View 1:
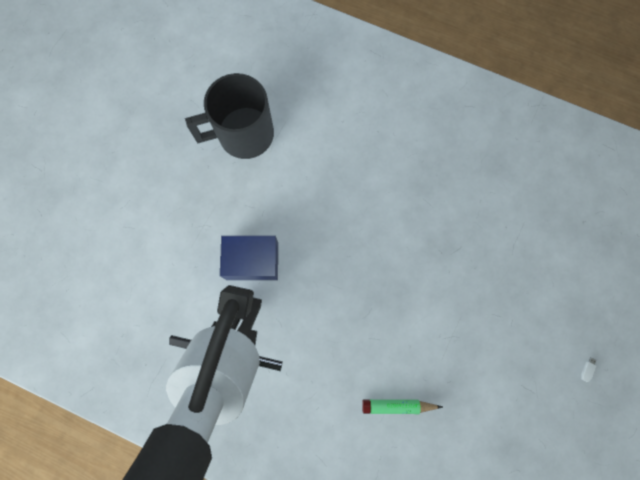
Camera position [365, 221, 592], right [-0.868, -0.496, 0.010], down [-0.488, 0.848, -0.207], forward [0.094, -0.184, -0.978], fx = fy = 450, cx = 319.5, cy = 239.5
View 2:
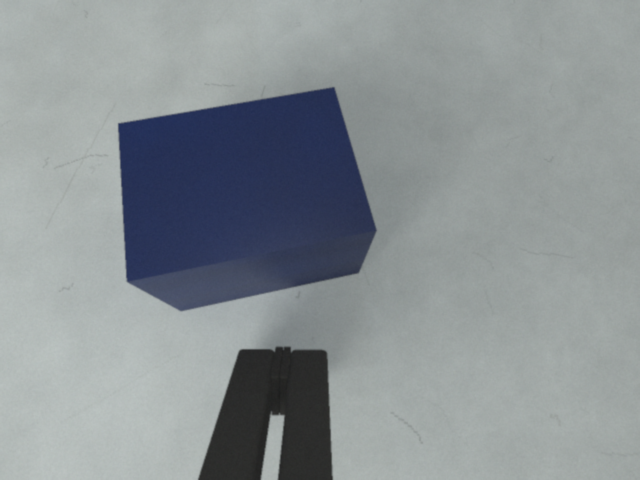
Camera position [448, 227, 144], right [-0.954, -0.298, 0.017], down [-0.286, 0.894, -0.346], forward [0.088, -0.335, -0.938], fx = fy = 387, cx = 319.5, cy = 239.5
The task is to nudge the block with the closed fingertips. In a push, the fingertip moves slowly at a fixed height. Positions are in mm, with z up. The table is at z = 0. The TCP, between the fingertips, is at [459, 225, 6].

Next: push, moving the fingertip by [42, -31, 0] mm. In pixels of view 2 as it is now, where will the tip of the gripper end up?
[204, 246]

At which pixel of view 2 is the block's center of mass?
[252, 207]

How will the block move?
It slides, and turns clockwise by about 35° (seen from above).

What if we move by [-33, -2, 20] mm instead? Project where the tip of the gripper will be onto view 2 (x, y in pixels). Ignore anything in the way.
[389, 389]

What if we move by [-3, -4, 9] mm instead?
[293, 353]

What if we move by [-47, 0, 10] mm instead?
[425, 410]
